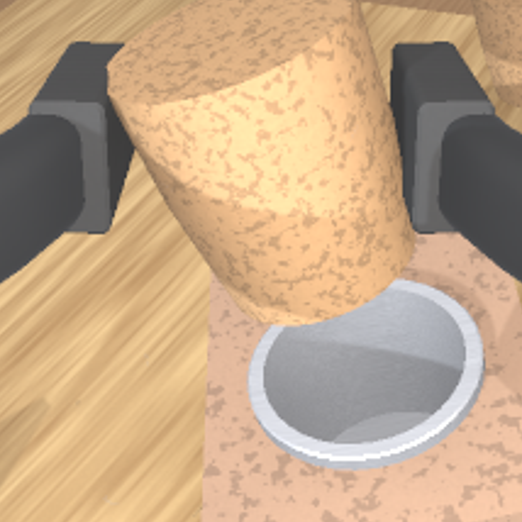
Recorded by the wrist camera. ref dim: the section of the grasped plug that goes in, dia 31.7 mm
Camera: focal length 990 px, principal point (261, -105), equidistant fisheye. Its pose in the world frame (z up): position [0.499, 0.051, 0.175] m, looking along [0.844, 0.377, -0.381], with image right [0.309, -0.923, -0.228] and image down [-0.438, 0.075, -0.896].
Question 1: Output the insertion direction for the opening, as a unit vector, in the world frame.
[0.00, 0.00, -1.00]

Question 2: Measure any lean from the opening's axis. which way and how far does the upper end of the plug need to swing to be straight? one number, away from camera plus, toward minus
-9°

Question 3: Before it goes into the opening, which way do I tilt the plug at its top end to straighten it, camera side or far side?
Camera side

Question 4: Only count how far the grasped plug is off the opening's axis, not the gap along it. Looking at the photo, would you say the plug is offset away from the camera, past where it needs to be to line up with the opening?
No

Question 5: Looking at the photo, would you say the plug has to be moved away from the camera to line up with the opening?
Yes

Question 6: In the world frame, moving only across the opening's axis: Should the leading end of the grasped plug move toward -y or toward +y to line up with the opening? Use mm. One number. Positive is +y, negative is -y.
-0.6

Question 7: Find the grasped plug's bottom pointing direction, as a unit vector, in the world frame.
[-0.10, -0.16, -0.98]

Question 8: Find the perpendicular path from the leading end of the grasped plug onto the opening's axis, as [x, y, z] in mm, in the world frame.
[2.9, -0.6, 0.0]

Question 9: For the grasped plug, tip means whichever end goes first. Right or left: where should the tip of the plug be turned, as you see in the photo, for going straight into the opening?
left

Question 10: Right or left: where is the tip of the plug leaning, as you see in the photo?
right

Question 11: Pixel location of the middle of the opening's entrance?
(363, 361)

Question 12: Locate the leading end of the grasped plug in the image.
(322, 260)

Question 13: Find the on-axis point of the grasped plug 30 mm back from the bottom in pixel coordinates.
(246, 78)

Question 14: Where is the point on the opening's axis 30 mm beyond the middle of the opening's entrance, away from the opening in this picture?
(327, 228)

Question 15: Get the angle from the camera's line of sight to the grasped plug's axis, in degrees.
56 degrees

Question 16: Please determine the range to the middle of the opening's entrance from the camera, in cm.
16.1 cm

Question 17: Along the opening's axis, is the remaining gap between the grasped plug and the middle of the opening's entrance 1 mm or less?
no

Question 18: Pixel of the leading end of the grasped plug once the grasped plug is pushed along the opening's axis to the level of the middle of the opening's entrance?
(355, 375)

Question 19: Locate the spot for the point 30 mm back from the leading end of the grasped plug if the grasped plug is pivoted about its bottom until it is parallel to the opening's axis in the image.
(274, 88)
